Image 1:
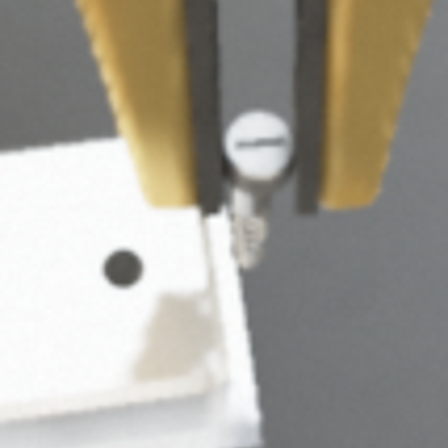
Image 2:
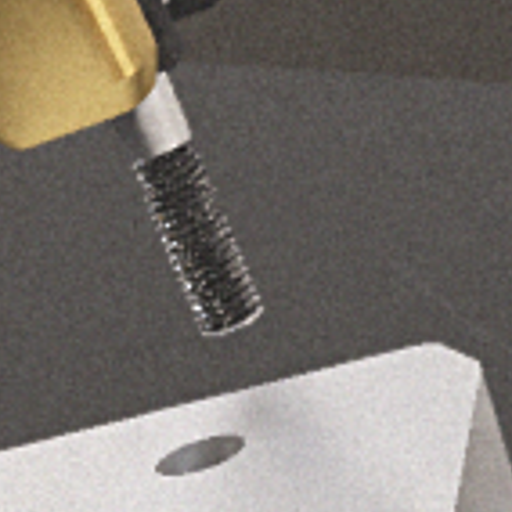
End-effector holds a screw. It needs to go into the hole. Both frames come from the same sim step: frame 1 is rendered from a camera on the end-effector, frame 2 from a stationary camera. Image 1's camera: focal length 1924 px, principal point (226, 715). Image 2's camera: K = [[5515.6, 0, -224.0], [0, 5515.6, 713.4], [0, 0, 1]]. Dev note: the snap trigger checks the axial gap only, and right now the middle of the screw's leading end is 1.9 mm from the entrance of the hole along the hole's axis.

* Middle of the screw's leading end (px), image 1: (245, 253)
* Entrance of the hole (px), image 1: (123, 268)
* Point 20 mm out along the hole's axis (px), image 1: (110, 168)
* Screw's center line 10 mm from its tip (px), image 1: (253, 192)
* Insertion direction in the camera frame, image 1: [0.00, 0.15, 0.99]
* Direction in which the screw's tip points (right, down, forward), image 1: [-0.06, 0.25, 0.97]
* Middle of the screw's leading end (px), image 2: (233, 323)
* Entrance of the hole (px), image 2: (200, 455)
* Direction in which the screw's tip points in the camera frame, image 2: [0.40, 0.88, 0.25]
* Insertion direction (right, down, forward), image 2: [0.32, 0.88, 0.34]
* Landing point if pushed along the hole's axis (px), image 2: (245, 362)
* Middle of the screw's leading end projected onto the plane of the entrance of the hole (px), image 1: (245, 261)

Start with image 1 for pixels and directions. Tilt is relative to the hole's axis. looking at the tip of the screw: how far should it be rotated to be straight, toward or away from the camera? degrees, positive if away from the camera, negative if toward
+6°

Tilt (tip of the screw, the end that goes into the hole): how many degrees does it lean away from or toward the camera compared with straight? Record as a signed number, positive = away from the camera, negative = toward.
-6°

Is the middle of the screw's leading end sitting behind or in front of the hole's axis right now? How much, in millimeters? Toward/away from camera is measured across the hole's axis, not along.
0.2 mm behind

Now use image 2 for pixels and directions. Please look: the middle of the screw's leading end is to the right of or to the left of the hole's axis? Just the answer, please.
Right

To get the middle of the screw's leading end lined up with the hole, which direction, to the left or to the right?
Left
